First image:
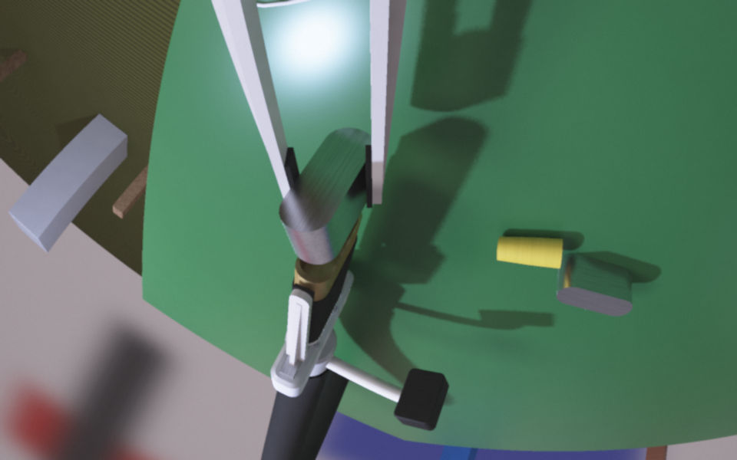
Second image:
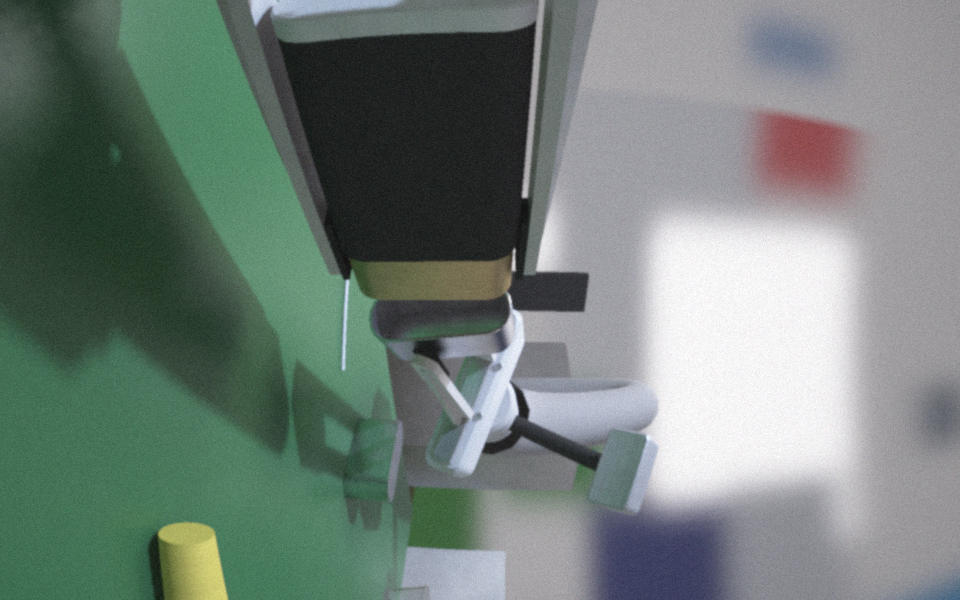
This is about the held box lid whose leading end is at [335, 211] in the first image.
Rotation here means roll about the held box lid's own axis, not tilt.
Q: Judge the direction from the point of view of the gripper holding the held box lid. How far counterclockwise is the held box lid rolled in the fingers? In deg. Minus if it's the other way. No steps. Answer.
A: -25
